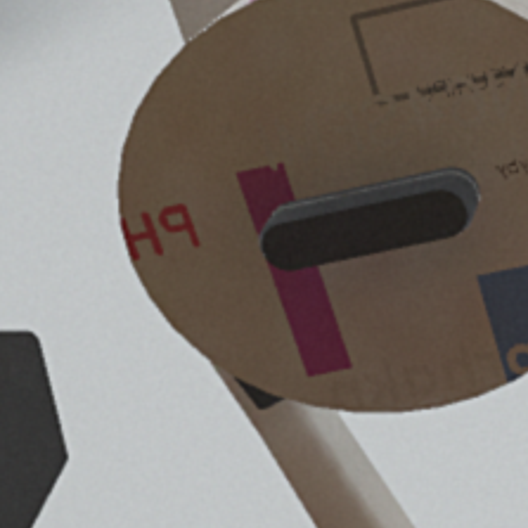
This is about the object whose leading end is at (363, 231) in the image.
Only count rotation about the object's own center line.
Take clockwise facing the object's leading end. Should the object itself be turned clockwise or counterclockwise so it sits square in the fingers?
Counterclockwise
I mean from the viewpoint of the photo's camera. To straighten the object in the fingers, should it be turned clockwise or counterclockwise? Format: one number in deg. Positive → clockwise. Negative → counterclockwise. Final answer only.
-18.0
